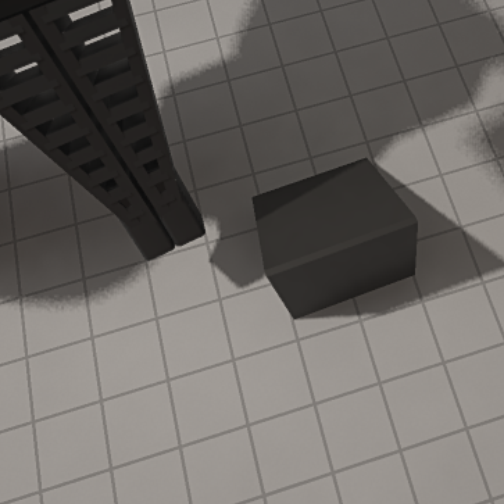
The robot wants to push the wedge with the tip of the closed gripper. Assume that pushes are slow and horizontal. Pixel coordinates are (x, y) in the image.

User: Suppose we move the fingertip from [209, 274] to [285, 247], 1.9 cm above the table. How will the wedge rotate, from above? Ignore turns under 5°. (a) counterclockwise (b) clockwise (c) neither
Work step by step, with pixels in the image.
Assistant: In the image, it goes mostly right.
The center of mass is at [334, 237]. Projected to the push's height, it's at [332, 231].
The push's line passes through the center of mass.
Pushing right, through the center of mass, slides it with almost no turn.
Answer: c
